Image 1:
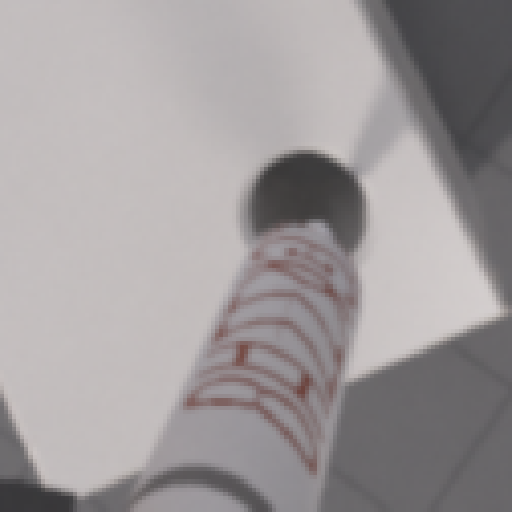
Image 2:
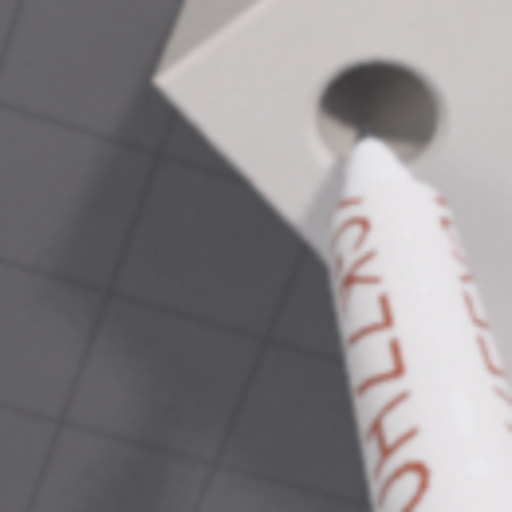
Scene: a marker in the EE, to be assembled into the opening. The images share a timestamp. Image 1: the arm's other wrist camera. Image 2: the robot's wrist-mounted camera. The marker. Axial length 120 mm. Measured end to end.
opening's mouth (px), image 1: (308, 215)
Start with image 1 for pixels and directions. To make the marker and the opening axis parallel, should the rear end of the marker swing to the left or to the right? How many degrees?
right, 8 deg
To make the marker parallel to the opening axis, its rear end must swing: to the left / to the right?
right
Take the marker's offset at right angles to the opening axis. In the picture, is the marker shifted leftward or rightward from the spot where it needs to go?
It's shifted rightward.
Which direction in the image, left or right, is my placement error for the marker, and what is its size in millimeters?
Right, 2.1 mm
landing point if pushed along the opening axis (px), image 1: (321, 218)
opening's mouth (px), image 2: (376, 122)
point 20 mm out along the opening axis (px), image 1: (310, 275)
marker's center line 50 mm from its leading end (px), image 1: (276, 357)
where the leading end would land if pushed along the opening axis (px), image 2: (363, 123)
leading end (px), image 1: (321, 226)
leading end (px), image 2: (363, 132)
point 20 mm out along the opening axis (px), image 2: (374, 184)
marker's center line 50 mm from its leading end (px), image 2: (416, 336)
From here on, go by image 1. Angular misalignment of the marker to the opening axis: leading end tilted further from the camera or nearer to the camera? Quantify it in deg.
further, 6 deg
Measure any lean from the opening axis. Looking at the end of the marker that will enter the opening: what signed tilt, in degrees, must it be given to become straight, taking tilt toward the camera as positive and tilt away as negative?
6°
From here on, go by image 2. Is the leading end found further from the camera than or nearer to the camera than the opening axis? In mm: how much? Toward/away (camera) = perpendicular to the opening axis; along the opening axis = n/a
further, 0.3 mm
